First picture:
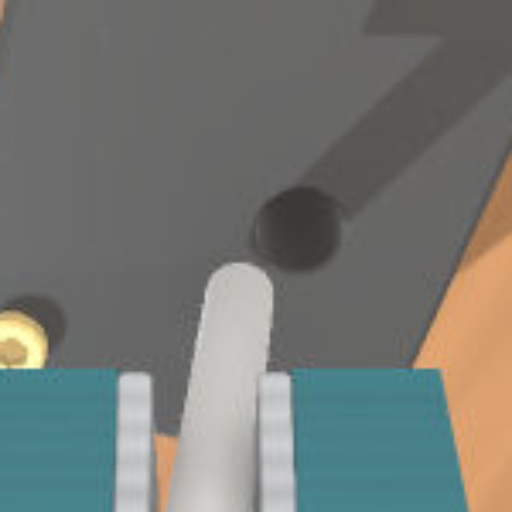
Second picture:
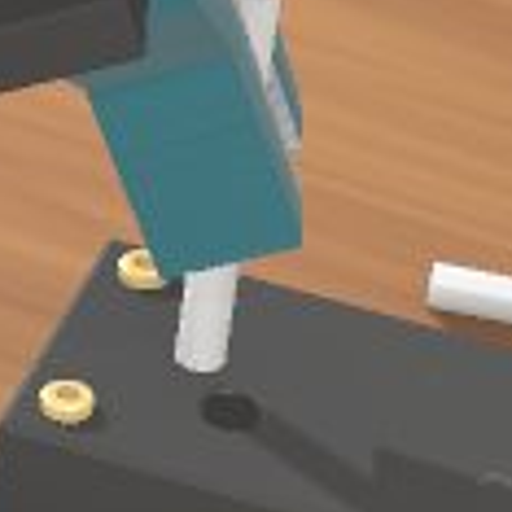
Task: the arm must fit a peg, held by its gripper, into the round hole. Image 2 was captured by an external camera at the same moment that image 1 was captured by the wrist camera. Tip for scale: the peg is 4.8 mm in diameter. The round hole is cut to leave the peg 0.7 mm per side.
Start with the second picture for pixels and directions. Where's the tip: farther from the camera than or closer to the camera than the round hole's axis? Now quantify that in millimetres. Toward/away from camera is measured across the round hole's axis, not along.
4 mm farther

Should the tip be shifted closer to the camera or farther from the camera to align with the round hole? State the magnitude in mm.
4 mm closer

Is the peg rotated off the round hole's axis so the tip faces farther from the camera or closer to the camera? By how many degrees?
5 degrees closer

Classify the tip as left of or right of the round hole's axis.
left
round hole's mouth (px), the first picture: (300, 231)
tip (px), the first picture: (240, 293)
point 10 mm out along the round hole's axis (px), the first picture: (309, 299)
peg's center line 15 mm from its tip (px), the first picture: (223, 407)
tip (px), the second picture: (199, 358)
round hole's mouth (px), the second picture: (231, 410)
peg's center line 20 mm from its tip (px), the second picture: (226, 180)
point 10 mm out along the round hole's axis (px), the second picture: (245, 327)
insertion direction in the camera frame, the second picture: [-0.03, 0.80, 0.60]
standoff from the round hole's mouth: 3 mm
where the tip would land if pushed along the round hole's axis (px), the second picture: (196, 380)
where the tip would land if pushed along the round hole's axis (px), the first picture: (239, 276)
